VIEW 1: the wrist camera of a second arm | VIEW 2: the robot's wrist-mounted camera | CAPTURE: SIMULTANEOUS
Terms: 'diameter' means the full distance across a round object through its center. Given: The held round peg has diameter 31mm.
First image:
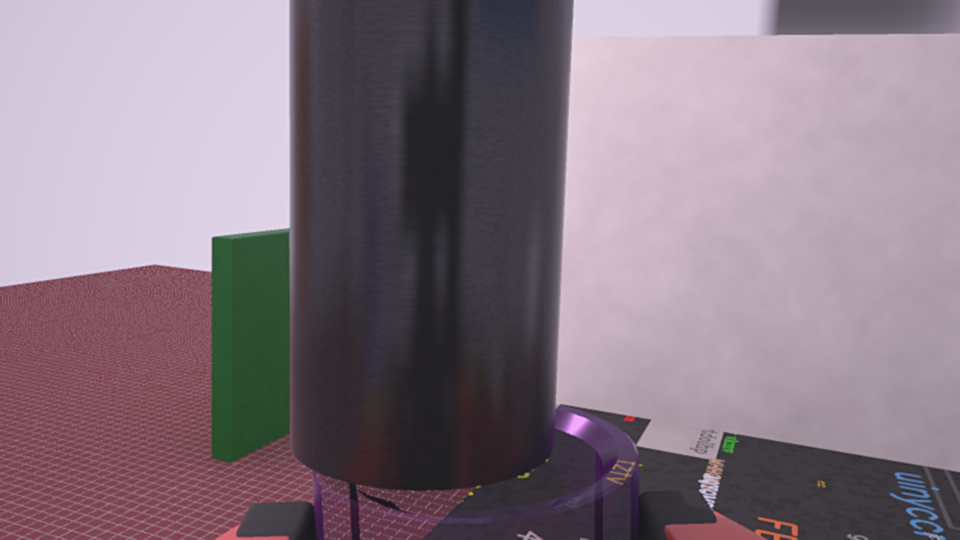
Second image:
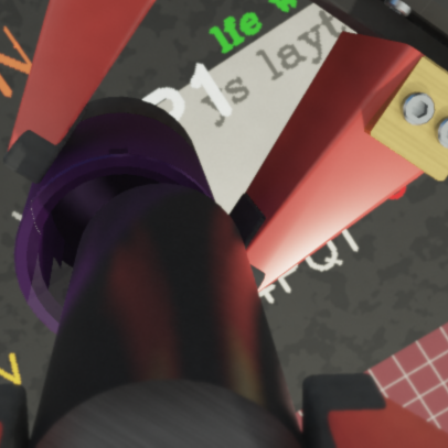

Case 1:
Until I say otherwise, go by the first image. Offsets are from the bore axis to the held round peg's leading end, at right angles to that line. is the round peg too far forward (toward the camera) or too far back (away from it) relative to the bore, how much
too far forward, 3.3 mm

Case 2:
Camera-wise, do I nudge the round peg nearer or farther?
farther

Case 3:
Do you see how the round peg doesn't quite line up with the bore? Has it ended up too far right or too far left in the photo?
It's ended up too far left.

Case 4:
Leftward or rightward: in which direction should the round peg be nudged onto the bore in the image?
Rightward

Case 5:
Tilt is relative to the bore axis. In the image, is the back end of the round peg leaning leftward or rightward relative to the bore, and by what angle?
Rightward, 3°

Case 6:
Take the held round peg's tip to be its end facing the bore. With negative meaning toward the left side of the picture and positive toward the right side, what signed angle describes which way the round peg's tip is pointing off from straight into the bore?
-3°

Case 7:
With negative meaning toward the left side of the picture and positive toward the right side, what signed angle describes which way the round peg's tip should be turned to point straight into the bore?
+3°
